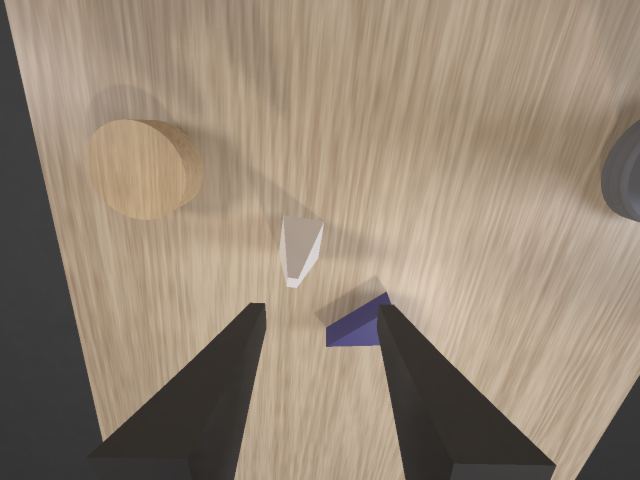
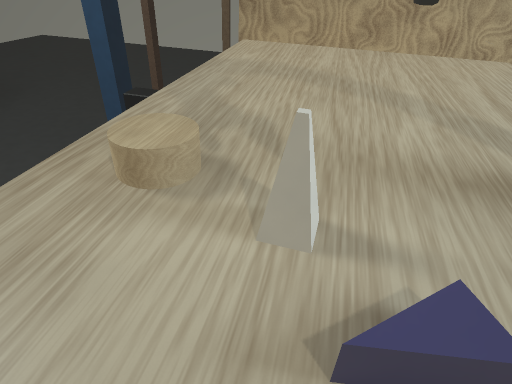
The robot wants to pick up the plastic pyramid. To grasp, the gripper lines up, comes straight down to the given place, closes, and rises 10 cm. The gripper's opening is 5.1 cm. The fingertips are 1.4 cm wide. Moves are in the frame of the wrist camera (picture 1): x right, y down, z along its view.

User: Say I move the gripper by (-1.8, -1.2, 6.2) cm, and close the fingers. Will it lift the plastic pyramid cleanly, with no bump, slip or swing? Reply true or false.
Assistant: true

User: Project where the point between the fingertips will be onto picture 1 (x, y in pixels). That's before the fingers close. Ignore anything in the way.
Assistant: (293, 274)

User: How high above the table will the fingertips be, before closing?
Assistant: 6.8 cm

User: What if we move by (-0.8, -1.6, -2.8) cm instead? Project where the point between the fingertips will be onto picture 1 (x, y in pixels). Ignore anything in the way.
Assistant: (300, 289)

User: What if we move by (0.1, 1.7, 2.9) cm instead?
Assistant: (323, 332)

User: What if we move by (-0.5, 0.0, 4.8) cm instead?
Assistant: (312, 295)

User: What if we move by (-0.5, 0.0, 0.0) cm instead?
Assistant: (310, 315)

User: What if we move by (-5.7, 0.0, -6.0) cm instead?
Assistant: (105, 372)

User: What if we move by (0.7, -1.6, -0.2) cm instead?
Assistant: (337, 280)

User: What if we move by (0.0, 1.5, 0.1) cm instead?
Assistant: (321, 348)

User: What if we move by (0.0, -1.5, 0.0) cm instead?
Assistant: (320, 282)
